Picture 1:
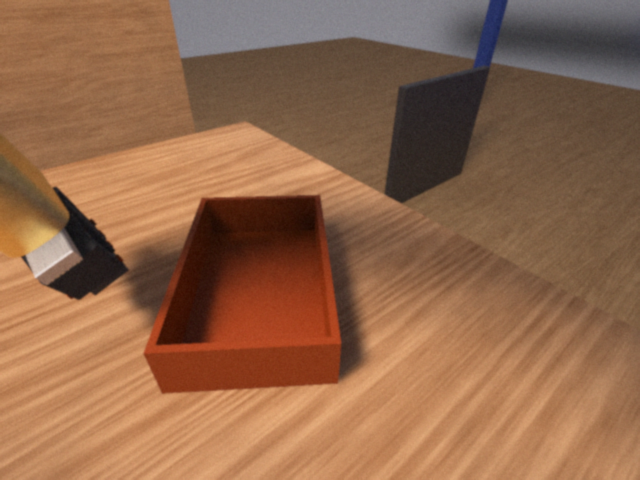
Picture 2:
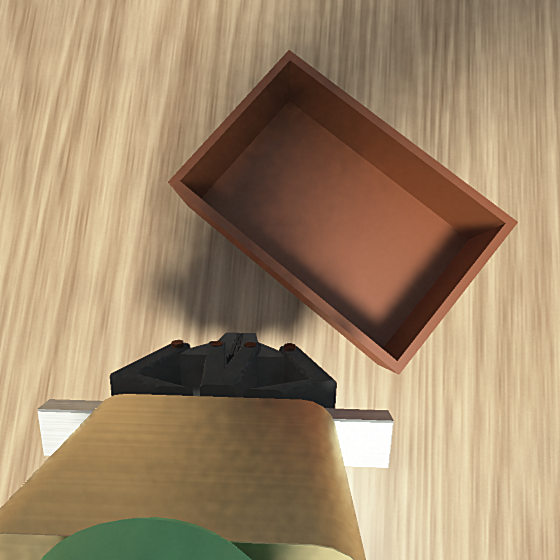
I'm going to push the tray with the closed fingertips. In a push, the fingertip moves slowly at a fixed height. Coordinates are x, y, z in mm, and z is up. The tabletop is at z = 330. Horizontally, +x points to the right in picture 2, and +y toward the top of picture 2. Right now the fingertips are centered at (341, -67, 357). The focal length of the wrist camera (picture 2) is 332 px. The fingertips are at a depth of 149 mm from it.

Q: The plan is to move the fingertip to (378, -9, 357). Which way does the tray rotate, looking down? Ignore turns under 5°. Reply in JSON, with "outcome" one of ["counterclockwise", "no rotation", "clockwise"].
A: {"outcome": "no rotation"}
